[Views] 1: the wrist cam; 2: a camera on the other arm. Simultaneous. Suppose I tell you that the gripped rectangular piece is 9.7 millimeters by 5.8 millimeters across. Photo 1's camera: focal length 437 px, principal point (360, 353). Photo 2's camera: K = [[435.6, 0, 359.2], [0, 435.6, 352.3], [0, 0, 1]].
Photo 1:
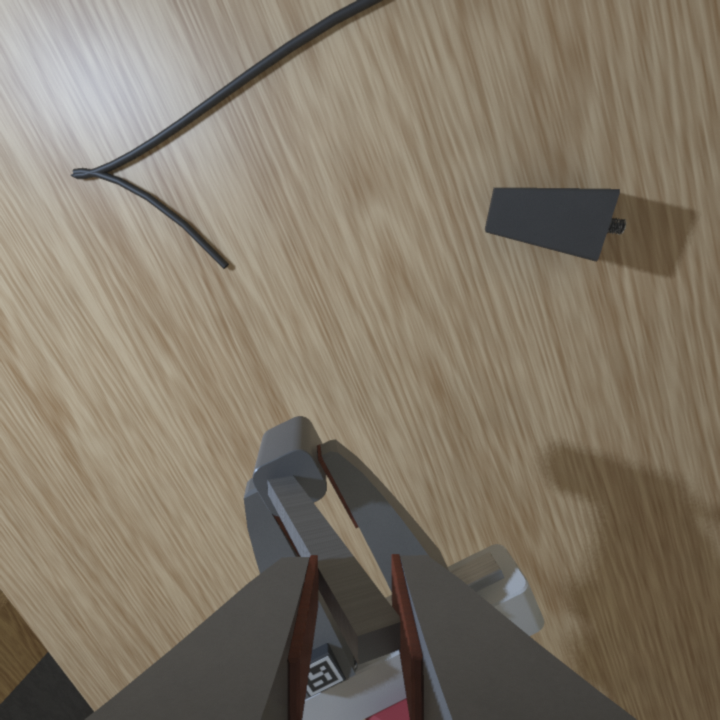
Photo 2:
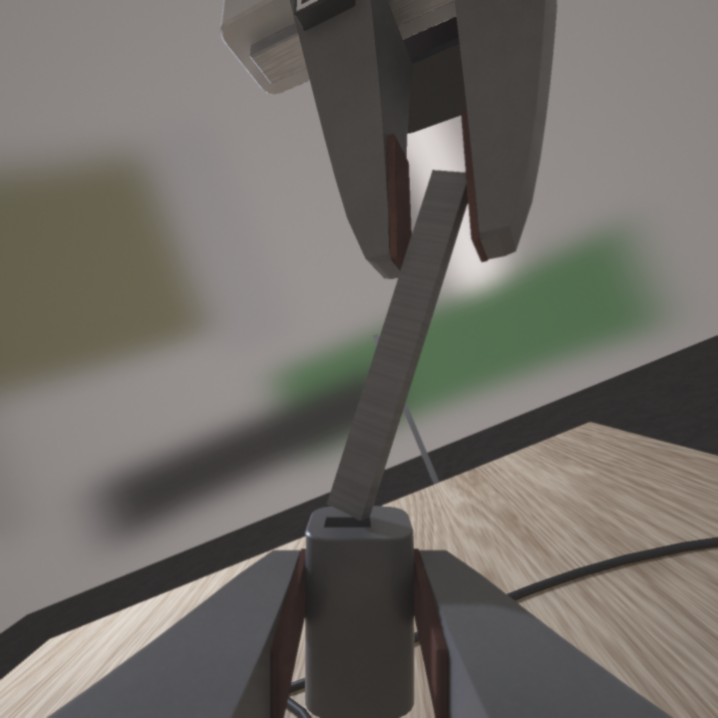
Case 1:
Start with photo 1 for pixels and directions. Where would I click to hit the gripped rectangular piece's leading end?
(280, 485)
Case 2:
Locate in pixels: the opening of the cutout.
(284, 489)
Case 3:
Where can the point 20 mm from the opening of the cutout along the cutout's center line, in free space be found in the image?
(281, 518)
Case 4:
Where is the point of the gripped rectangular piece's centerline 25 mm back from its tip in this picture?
(297, 511)
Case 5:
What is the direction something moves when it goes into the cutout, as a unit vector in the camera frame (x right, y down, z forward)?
[-0.12, -0.20, 0.97]
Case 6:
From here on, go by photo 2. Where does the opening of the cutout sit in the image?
(348, 522)
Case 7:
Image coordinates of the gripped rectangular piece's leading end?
(348, 510)
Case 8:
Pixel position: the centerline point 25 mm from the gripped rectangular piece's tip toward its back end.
(378, 414)
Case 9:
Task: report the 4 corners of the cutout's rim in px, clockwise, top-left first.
(326, 517), (370, 517), (371, 527), (323, 527)
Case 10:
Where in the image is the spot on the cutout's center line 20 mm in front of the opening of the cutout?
(348, 438)
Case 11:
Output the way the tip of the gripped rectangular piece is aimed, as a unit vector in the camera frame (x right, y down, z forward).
[-0.30, 0.95, -0.03]
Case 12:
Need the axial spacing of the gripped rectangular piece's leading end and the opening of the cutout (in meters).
0.0019
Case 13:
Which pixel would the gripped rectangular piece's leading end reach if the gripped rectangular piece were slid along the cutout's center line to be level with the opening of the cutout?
(348, 517)
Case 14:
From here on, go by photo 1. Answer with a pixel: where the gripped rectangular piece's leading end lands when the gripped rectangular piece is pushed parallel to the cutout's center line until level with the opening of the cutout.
(281, 482)
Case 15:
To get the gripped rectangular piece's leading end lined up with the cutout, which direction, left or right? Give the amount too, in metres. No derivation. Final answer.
0.0016 m right
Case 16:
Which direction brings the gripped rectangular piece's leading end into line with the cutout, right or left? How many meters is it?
0.0016 m right
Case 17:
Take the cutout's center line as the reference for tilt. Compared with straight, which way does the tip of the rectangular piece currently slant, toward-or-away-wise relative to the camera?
Away from the camera
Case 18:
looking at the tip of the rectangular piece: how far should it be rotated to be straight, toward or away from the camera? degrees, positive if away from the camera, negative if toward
-9°
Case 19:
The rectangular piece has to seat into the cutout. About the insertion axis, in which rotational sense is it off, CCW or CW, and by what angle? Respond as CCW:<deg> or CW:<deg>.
CW:25
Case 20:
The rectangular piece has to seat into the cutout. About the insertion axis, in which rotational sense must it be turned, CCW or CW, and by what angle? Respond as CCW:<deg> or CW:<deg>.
CCW:25
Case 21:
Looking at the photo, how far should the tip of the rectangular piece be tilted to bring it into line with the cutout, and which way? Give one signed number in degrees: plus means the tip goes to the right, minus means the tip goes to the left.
15°
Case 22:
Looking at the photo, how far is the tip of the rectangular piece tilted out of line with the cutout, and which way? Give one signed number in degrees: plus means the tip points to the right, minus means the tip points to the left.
-15°
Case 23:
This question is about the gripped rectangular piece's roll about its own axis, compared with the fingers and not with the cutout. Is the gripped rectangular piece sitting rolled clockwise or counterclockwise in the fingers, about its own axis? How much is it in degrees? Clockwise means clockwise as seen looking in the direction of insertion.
1° counterclockwise
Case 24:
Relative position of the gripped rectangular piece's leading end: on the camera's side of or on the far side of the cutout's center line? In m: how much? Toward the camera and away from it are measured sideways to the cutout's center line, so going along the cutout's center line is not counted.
0.0026 m to the camera's side
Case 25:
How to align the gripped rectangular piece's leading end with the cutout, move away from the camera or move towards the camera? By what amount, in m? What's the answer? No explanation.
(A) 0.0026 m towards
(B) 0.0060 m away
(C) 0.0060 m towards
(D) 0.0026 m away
D
